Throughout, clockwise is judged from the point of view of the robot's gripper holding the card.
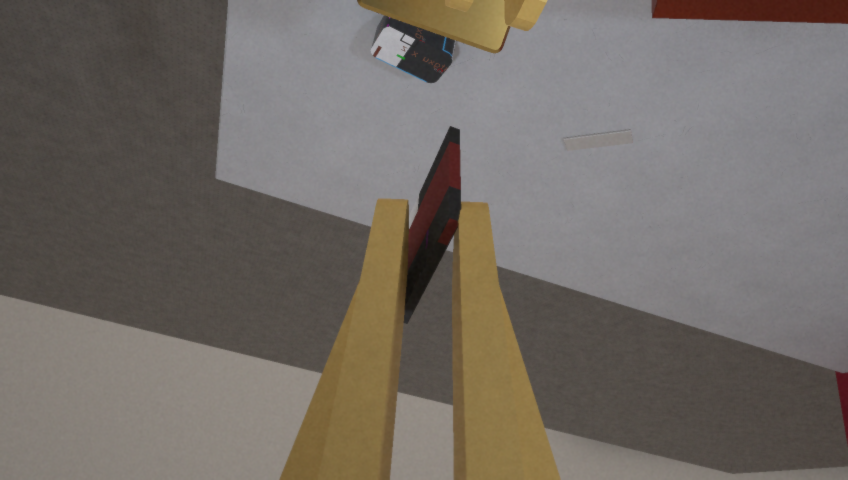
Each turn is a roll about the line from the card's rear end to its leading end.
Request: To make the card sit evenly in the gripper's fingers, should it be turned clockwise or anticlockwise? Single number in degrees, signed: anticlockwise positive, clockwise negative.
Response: 20
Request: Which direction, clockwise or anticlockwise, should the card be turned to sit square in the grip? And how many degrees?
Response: Anticlockwise, 20°
